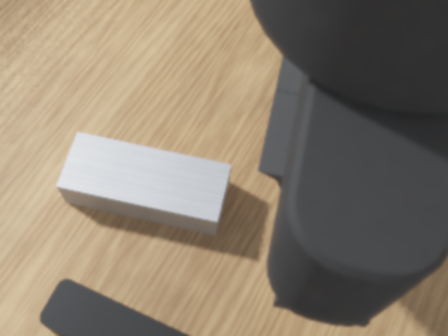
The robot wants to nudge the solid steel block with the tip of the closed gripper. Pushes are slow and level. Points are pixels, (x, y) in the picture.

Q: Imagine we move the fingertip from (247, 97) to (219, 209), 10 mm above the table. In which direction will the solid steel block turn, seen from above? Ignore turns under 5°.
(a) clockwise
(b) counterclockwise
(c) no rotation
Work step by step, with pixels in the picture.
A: In the picture, it goes mostly down.
The center of mass is at (146, 183).
The push's line passes right of the center of mass.
Pushing down, right of the center of mass, turns it clockwise.
Answer: a
